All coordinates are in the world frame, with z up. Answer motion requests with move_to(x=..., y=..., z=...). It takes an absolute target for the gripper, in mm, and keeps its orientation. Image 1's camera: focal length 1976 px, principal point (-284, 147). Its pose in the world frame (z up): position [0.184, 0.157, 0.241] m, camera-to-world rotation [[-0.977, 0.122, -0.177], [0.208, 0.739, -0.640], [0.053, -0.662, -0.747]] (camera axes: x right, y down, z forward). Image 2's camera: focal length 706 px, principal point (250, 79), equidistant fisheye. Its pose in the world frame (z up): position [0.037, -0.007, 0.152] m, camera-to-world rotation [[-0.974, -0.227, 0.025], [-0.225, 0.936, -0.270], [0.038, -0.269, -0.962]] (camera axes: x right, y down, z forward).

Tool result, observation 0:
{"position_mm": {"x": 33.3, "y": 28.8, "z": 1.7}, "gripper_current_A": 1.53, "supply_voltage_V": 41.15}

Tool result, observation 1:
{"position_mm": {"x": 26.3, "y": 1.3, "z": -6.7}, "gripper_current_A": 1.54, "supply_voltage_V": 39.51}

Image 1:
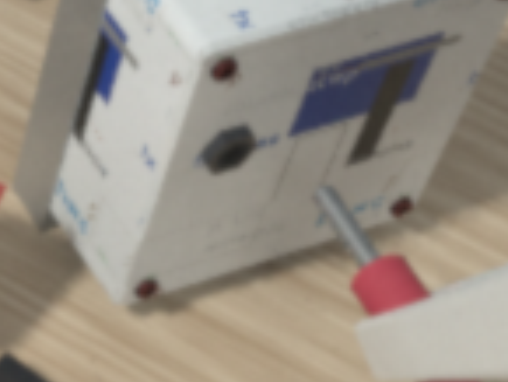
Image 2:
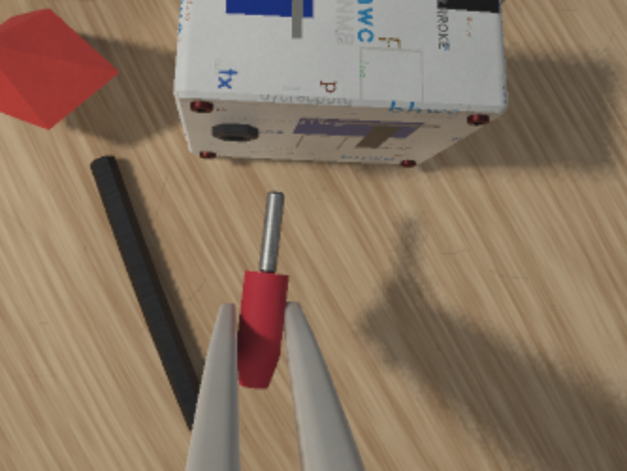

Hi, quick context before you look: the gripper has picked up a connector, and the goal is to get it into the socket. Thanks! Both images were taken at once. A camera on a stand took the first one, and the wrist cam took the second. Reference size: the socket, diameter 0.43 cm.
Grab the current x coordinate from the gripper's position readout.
26.3 mm
